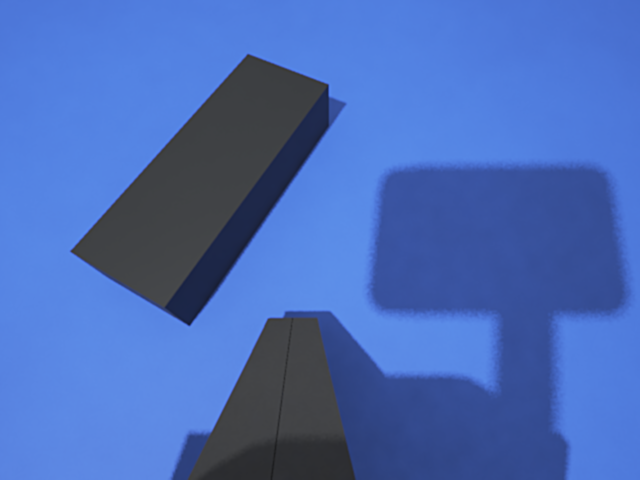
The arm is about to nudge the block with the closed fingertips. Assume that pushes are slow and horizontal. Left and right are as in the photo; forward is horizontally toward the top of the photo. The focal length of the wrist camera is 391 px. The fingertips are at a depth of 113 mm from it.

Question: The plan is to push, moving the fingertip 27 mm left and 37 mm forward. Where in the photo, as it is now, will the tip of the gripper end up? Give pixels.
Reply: [214, 215]

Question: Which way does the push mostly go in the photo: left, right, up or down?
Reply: up

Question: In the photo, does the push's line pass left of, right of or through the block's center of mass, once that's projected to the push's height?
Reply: Left of it

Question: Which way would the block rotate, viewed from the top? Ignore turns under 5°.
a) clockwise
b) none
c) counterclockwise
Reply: a
